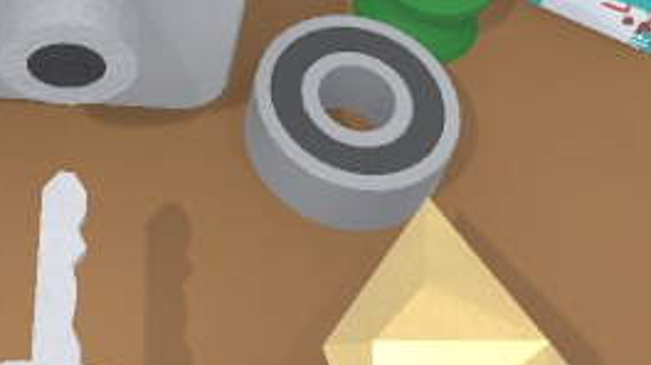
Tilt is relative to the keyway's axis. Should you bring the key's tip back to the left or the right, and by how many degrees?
The left, 2°
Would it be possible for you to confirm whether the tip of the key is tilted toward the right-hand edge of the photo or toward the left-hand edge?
It is tilted toward the right-hand edge.
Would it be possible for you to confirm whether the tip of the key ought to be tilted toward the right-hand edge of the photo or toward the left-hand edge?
It ought to be tilted toward the left-hand edge.
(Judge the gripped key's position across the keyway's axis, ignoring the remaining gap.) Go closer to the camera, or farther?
Farther.
